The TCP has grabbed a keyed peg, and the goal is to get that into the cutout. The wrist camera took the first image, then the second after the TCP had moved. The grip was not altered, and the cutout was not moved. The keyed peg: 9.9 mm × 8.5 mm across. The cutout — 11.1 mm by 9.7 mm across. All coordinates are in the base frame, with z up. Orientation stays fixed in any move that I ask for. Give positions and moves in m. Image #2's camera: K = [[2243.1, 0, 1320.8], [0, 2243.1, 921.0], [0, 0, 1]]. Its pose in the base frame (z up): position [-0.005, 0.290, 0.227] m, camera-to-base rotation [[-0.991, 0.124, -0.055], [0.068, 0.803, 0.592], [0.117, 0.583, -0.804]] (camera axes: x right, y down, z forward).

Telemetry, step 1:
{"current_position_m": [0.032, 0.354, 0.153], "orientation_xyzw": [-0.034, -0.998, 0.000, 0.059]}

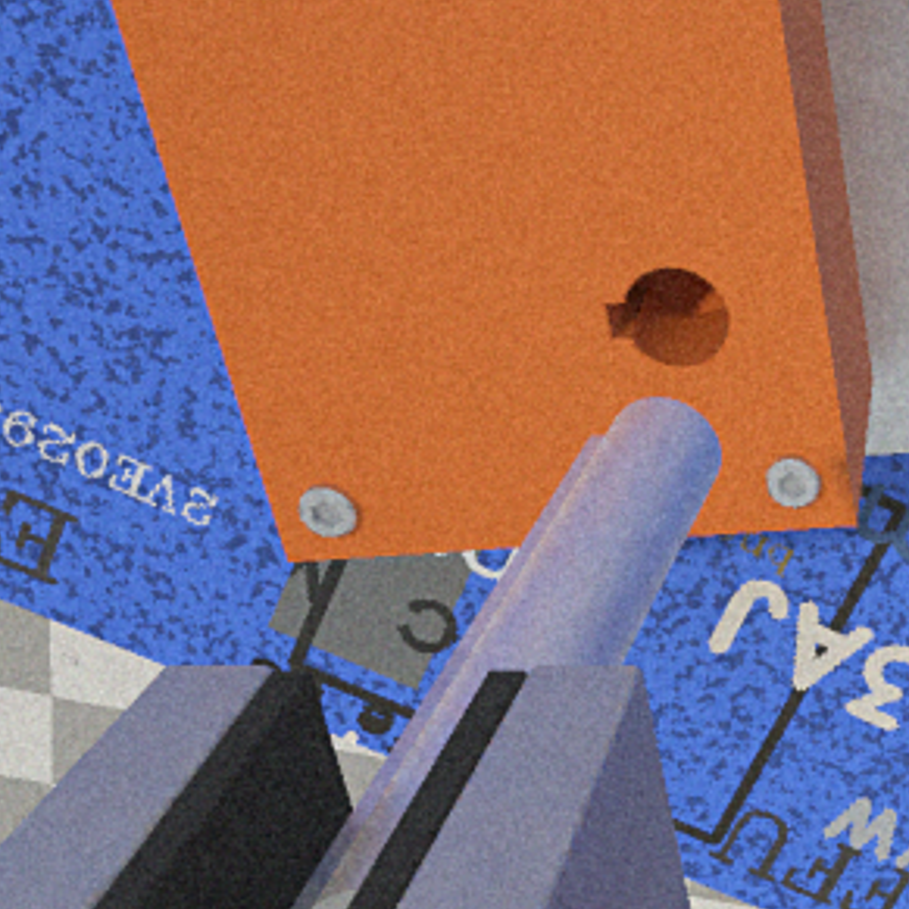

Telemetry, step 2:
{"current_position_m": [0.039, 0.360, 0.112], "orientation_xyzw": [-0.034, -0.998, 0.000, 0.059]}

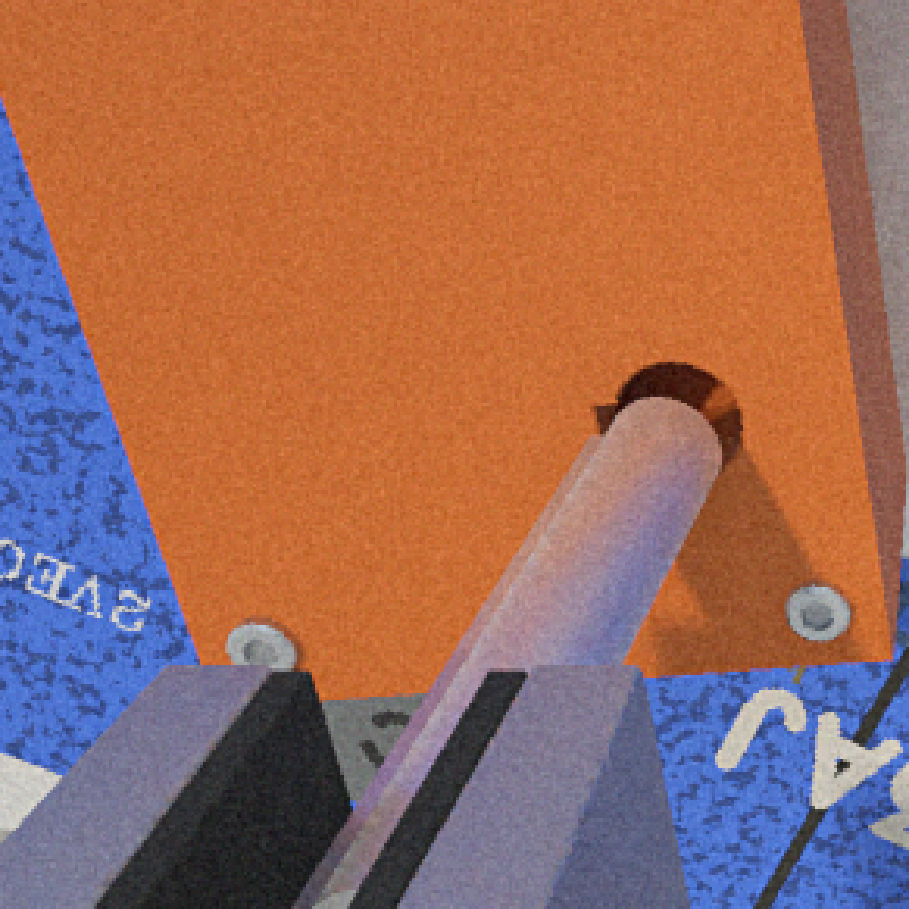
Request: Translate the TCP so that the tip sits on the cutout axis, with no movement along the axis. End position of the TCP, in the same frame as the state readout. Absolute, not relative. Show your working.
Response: Now at [0.039, 0.360, 0.112]
Move by [-0.001, -0.001, 0.000]
x: 0.039 - 0.001 = 0.038
y: 0.360 - 0.001 = 0.359
z: 0.112 + 0.000 = 0.112
Final answer: [0.038, 0.359, 0.112]
